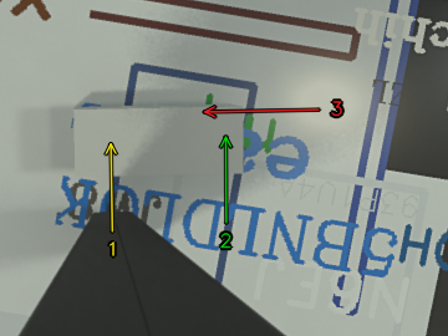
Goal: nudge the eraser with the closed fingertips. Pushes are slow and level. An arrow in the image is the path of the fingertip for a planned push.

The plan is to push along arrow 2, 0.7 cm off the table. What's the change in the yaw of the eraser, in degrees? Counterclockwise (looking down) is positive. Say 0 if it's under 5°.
30
